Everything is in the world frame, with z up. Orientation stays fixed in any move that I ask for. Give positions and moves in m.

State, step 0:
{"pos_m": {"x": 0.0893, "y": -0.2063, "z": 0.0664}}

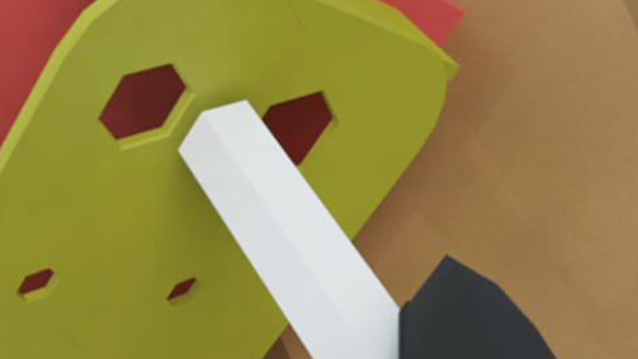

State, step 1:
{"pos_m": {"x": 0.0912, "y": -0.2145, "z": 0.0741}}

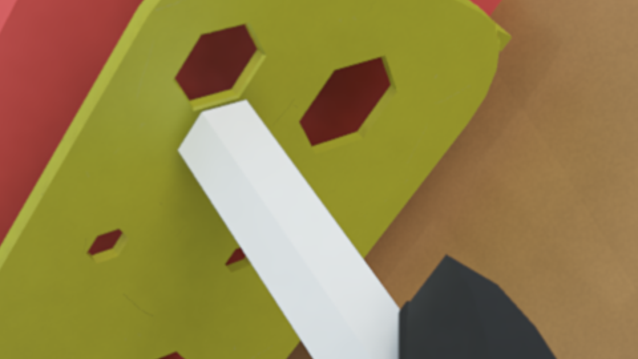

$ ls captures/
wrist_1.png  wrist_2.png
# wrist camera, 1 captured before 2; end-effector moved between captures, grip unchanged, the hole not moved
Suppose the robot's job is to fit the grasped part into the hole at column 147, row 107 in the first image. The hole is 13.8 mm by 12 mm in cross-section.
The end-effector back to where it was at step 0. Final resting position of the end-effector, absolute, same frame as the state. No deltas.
{"x": 0.0893, "y": -0.2063, "z": 0.0664}
